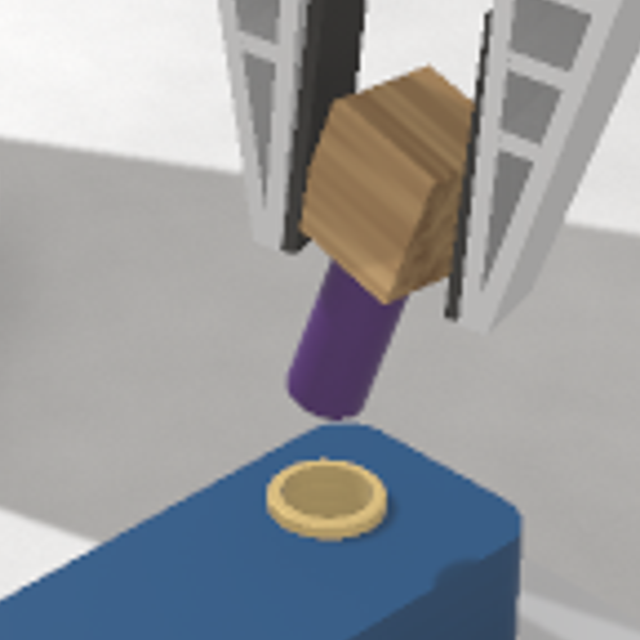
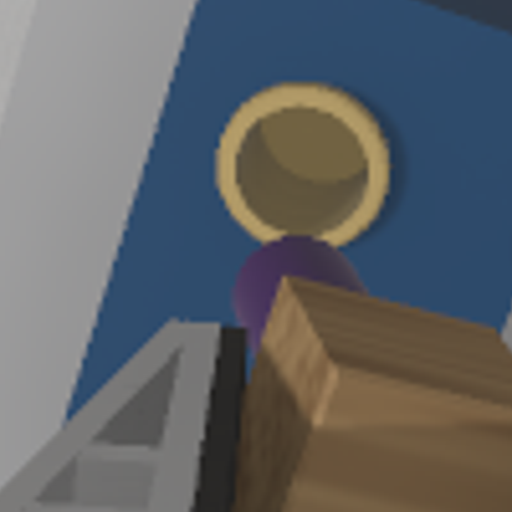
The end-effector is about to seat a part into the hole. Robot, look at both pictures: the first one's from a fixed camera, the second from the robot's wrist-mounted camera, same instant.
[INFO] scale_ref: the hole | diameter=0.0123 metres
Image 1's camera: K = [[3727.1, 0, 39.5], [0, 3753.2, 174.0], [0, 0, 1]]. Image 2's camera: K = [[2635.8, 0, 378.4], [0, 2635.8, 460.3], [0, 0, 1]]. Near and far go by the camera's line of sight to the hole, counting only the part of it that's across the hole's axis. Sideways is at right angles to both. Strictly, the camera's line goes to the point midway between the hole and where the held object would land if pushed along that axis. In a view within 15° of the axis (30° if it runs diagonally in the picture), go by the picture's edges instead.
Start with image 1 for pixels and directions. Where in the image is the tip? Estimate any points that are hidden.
[323, 397]
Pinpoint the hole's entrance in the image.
[327, 491]
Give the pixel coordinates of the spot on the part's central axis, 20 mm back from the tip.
[368, 282]
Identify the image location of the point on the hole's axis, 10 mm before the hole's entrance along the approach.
[328, 428]
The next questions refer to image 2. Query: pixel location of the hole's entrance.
[301, 171]
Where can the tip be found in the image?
[293, 290]
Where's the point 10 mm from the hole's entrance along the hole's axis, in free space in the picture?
[288, 203]
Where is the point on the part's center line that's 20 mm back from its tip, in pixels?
[338, 373]
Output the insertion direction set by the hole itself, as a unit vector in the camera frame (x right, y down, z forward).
[0.09, -0.38, 0.92]
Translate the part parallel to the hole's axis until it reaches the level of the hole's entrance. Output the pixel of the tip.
[317, 226]
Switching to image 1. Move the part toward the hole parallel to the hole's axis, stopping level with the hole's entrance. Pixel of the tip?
[320, 514]
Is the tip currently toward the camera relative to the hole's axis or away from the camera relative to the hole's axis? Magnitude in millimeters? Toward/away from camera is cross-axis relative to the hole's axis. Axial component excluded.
5.3 mm toward
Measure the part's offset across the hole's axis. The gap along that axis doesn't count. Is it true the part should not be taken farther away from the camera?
No
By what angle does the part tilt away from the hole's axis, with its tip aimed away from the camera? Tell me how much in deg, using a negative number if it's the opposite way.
8
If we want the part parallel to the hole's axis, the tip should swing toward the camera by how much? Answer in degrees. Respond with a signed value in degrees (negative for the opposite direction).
8
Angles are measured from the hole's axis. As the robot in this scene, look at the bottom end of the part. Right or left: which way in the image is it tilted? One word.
left
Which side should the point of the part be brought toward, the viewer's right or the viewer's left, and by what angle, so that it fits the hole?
The viewer's right, 15°
